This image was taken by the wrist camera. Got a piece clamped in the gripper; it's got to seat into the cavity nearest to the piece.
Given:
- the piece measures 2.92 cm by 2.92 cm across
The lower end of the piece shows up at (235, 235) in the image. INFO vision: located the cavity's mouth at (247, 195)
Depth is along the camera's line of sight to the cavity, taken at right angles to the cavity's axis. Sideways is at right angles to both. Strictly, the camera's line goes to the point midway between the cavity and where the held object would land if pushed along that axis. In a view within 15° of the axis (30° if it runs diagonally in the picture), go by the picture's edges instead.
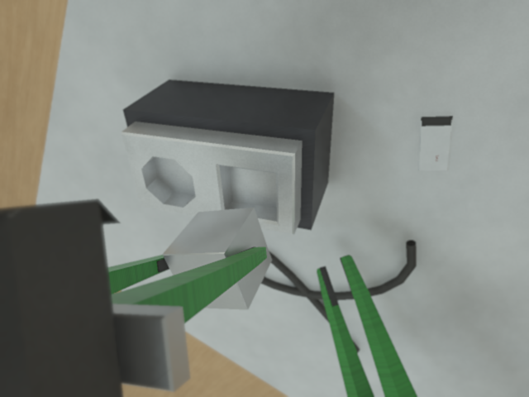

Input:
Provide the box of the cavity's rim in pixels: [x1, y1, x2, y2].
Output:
[218, 166, 276, 223]
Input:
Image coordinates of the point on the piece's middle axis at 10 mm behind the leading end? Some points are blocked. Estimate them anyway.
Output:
(227, 248)
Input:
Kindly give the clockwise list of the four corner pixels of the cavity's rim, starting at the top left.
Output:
(218, 166), (275, 174), (276, 223), (223, 213)
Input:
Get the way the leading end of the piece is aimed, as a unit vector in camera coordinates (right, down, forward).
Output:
[0.32, -0.51, 0.80]
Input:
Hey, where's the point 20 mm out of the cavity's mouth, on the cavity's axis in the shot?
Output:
(233, 218)
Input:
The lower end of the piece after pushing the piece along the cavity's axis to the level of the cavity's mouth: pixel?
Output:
(255, 201)
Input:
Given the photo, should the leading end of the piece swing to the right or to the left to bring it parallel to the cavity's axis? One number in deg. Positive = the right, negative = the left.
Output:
-2
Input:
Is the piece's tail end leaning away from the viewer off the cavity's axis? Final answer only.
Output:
No
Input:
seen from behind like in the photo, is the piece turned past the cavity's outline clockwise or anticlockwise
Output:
anticlockwise
